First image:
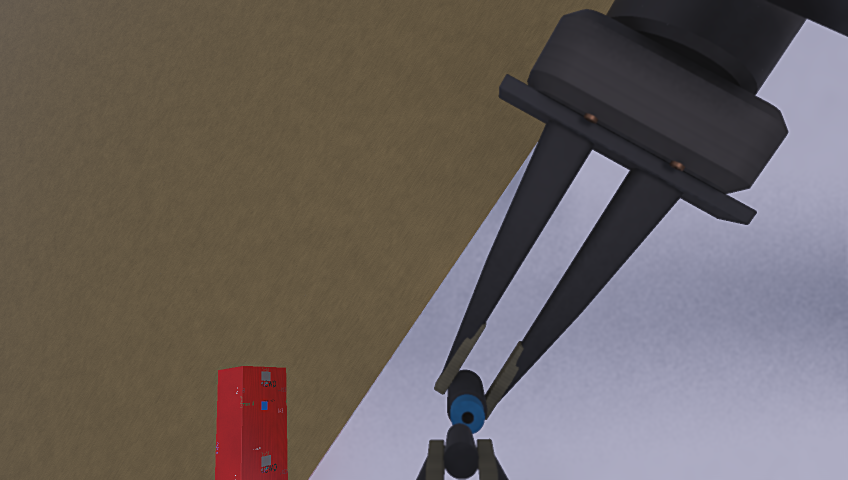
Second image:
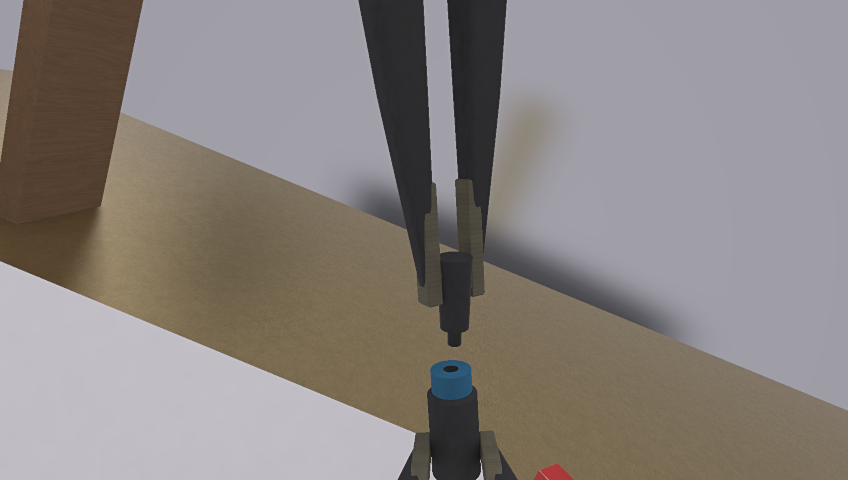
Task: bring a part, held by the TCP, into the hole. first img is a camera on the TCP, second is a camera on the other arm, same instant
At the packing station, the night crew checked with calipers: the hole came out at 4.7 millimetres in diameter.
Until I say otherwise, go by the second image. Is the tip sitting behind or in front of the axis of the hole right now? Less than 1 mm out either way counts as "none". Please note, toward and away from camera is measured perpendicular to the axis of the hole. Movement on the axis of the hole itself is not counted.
behind
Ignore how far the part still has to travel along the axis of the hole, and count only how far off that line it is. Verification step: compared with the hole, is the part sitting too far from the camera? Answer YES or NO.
YES
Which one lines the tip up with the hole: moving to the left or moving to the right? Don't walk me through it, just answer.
left
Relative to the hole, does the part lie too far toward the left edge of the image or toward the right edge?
It lies too far toward the right edge.
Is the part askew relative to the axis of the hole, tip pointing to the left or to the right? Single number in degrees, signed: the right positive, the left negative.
-3
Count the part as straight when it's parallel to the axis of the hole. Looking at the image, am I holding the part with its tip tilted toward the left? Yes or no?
Yes
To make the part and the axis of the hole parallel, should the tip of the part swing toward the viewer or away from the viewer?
toward
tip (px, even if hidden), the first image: (459, 431)
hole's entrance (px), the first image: (467, 417)
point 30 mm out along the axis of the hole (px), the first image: (470, 455)
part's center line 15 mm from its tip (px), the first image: (460, 445)
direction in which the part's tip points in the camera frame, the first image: [0.05, 0.10, 0.99]
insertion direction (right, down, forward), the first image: [0.05, -0.02, 1.00]
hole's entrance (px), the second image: (450, 368)
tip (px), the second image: (454, 343)
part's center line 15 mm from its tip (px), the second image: (454, 300)
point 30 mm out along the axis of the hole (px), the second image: (445, 275)
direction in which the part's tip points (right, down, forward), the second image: [0.01, 0.96, 0.28]
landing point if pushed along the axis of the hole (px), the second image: (455, 363)
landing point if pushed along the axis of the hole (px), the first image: (459, 424)
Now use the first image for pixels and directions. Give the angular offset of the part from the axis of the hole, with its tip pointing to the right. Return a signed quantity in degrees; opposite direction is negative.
-1
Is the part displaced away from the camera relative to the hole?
Yes
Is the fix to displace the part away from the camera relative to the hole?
No
